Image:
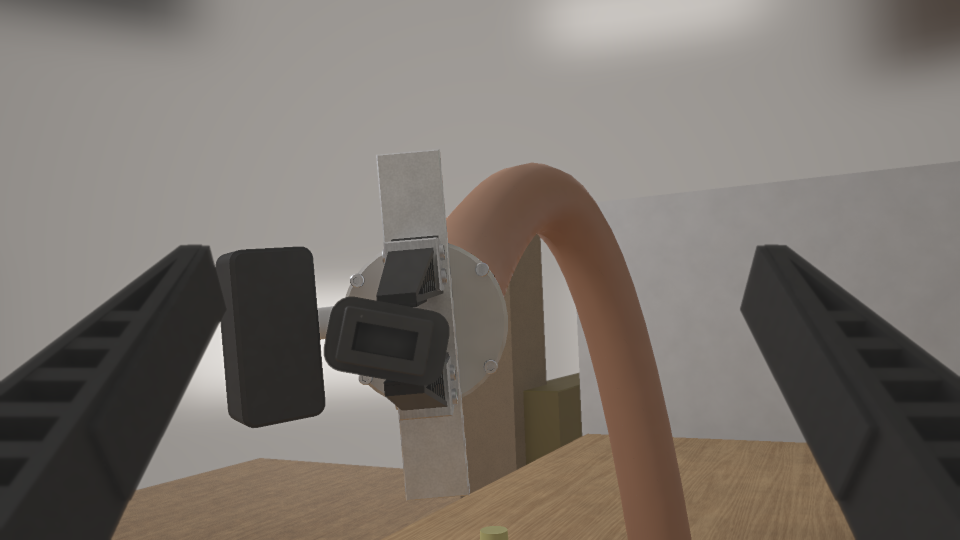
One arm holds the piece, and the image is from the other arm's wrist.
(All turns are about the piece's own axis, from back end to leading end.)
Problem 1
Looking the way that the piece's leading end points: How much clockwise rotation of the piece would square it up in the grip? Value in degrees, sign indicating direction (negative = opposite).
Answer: +16

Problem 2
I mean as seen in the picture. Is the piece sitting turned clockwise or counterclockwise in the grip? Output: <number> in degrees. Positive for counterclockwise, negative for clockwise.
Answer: -16

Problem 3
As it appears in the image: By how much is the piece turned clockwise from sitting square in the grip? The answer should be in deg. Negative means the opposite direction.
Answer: +16
